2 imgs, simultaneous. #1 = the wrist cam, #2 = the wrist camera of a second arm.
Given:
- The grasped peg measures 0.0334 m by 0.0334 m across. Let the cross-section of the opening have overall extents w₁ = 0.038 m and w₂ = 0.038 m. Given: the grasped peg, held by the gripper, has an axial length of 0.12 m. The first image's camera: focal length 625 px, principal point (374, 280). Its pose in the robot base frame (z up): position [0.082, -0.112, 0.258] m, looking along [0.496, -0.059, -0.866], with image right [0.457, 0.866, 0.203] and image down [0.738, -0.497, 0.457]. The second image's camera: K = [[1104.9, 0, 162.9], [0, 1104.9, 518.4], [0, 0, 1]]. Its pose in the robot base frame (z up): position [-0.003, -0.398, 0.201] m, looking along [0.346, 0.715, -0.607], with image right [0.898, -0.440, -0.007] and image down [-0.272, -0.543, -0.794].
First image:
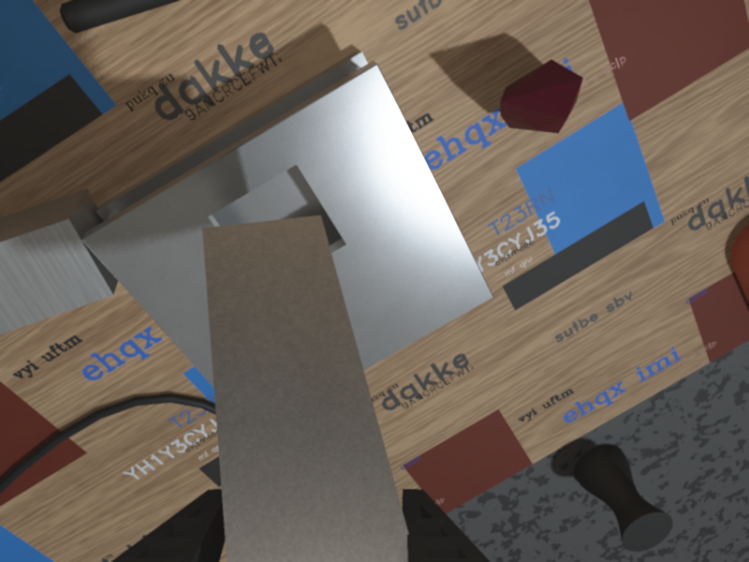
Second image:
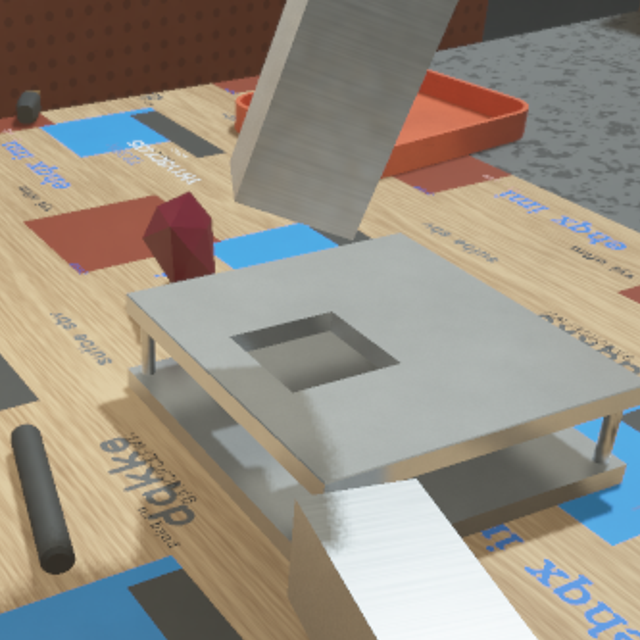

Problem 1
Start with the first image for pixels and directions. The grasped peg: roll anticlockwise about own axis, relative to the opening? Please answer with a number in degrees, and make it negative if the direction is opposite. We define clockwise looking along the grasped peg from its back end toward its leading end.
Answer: -27

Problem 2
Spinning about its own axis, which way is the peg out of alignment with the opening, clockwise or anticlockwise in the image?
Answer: It's out clockwise.

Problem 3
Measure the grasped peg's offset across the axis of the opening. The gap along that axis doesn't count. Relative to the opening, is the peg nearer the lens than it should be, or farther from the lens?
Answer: Nearer

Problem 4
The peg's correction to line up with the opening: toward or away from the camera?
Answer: Away
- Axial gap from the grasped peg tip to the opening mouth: 50.0 mm
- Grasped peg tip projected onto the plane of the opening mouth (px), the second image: (278, 360)
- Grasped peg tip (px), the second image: (289, 199)
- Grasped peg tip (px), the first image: (266, 263)
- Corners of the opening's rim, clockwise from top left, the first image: (207, 216), (296, 164), (346, 244), (264, 292)
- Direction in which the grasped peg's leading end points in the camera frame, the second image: [-0.31, 0.77, 0.55]

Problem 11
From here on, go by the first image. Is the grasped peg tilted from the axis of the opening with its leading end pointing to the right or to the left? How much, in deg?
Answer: Left, 1 degree
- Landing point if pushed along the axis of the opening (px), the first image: (259, 205)
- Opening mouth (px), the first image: (279, 231)
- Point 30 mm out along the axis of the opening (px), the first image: (285, 265)
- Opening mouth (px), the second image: (313, 349)

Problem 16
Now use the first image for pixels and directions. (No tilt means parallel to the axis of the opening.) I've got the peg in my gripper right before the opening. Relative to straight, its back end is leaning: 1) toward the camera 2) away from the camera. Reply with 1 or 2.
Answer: 2
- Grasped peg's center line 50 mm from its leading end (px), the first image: (290, 402)
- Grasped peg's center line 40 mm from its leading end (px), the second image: (347, 52)
